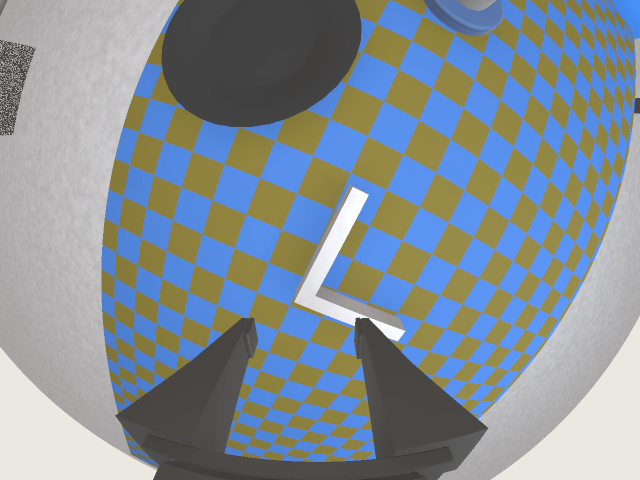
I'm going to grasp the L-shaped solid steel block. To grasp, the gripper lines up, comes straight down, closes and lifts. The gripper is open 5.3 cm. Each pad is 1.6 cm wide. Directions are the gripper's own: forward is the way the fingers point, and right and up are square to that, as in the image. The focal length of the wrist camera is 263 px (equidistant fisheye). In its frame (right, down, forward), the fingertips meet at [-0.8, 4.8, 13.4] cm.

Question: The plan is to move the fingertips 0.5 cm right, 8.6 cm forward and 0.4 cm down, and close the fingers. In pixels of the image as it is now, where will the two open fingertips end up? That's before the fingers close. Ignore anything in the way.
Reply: [285, 272] and [348, 271]

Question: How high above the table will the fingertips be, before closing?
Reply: 3.0 cm

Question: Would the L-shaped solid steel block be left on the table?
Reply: Yes
